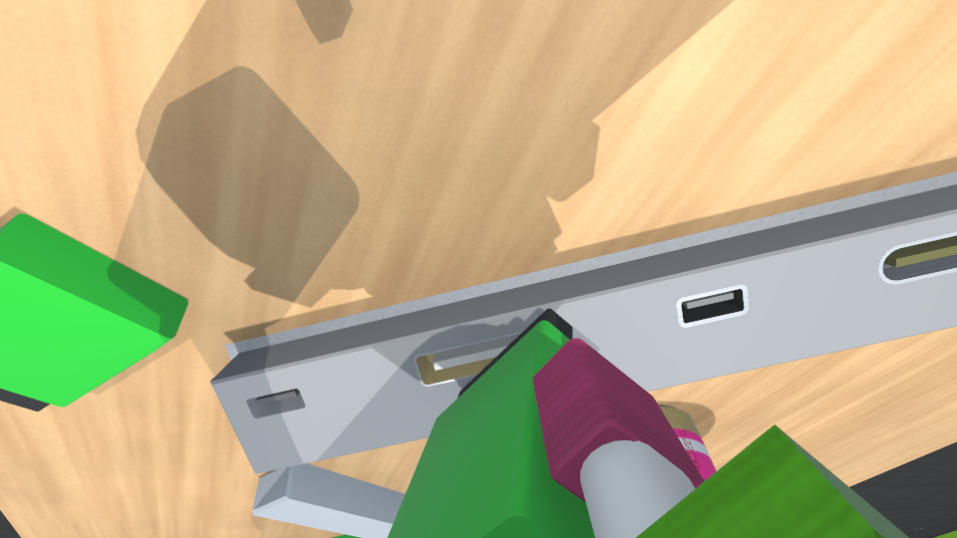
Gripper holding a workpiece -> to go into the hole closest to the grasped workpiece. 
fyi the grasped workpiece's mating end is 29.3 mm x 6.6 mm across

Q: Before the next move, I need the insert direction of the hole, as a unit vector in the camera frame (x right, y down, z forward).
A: [0.01, -0.31, 0.95]

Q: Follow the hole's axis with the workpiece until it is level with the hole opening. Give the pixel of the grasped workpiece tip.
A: (512, 353)

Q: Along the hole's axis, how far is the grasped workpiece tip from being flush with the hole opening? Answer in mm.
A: 4 mm

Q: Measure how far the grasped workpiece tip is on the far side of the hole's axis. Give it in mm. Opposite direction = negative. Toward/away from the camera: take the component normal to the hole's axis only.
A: -1

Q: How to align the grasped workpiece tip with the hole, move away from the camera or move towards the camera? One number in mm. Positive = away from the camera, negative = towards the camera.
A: 1

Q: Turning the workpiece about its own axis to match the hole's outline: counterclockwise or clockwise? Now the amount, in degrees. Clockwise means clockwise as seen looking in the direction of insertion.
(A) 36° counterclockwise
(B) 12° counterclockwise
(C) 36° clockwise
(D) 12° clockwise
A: C

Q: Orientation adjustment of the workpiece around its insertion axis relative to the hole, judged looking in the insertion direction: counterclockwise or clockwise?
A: clockwise

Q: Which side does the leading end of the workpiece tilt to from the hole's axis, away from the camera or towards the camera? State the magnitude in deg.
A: 3° towards

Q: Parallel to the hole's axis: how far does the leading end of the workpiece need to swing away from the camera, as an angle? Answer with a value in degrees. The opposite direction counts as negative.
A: 3

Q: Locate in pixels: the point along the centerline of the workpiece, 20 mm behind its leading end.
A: (499, 424)

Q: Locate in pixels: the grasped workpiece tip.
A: (513, 361)

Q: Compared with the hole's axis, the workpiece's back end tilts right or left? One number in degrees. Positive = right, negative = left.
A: -10

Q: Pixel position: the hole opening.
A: (485, 356)

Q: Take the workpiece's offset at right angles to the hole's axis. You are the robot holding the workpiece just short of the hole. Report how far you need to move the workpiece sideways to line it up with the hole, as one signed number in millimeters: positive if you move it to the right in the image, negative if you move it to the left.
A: -6 mm

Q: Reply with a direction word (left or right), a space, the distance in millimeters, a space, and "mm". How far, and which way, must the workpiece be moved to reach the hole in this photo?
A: left 6 mm

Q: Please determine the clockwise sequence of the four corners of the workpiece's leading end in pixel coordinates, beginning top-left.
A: (458, 391), (549, 306), (574, 327), (481, 410)

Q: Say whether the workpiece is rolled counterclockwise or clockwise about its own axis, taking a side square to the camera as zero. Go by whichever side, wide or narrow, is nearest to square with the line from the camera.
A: Clockwise

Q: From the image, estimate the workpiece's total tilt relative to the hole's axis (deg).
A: 11
